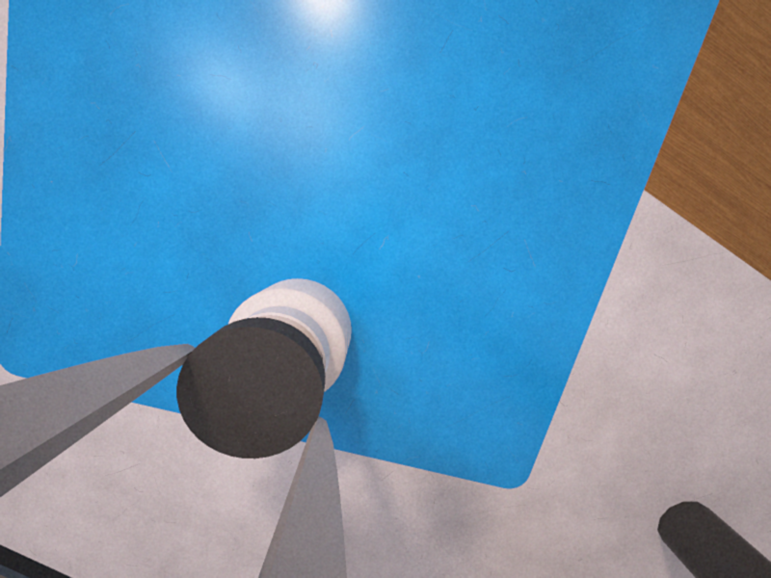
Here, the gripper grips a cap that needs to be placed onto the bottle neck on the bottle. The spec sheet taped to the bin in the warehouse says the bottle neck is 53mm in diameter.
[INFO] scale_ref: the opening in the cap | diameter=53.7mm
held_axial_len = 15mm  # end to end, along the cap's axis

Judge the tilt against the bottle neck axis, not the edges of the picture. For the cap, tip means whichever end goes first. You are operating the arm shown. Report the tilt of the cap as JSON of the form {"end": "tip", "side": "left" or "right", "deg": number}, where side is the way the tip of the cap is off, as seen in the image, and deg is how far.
{"end": "tip", "side": "left", "deg": 5}
